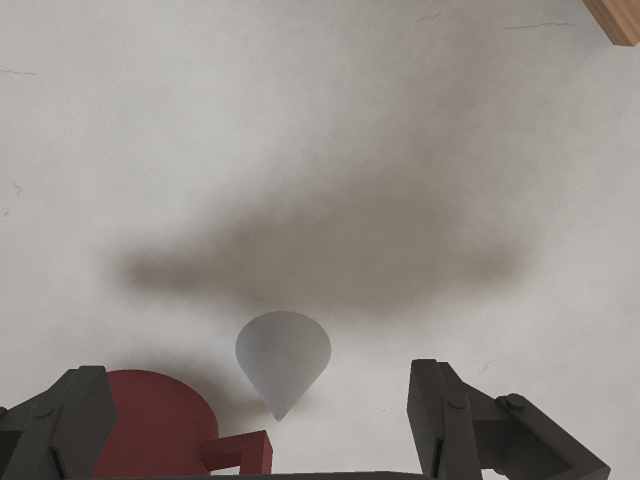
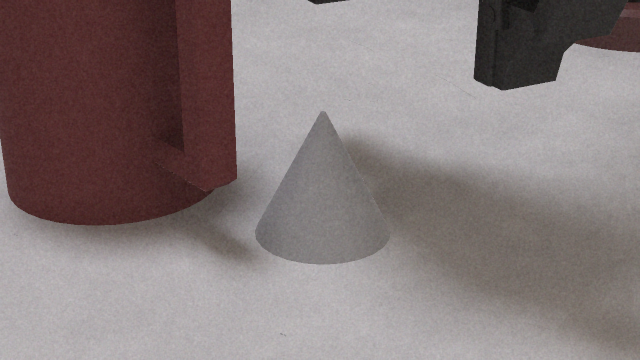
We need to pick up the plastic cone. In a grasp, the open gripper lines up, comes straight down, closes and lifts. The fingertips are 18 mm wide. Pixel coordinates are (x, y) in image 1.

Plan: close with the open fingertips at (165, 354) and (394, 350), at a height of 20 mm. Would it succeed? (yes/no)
no
